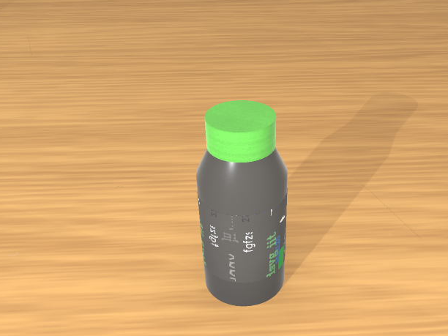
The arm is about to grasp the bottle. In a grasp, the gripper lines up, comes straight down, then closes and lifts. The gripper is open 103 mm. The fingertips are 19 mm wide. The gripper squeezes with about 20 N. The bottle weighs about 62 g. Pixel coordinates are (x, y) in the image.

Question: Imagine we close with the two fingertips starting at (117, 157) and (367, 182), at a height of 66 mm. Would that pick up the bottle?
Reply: Yes
